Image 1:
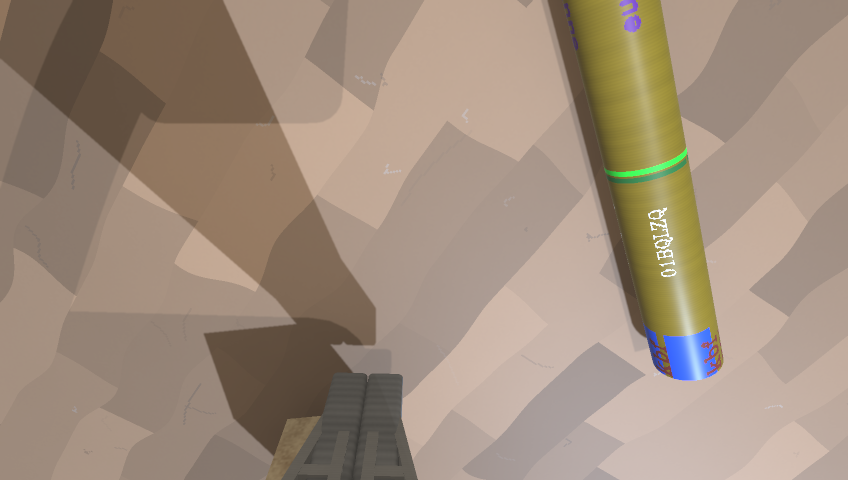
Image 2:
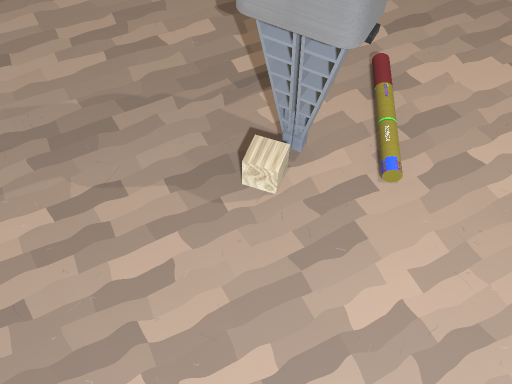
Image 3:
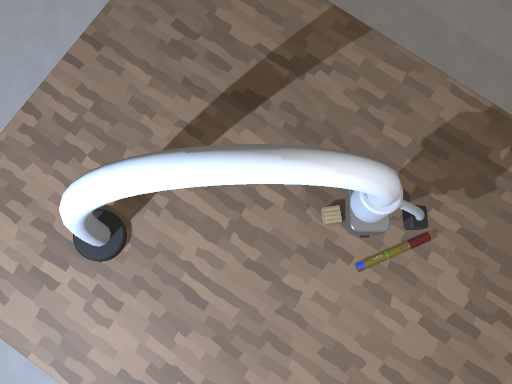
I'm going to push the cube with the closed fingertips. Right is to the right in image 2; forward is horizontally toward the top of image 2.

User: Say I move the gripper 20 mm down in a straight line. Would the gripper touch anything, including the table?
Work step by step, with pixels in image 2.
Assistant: Path of the gripper's tip: [294, 143] to [292, 159]
Height above the table: 12 mm to -9 mm
After 13 mm, a finger hits the table at [304, 152].
Answer: Yes
